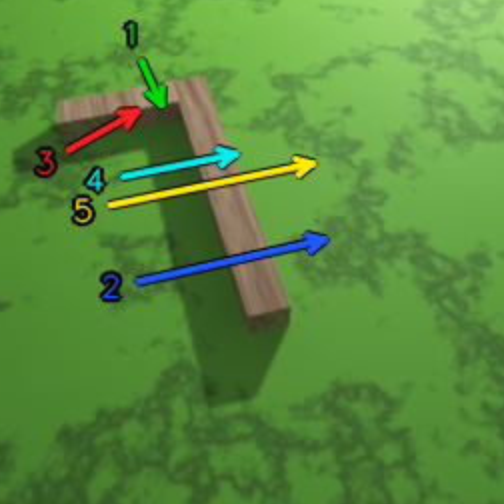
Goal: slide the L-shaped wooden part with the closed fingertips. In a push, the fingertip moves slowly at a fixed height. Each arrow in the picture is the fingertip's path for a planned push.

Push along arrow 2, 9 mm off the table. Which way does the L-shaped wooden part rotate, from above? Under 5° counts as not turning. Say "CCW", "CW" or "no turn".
CCW
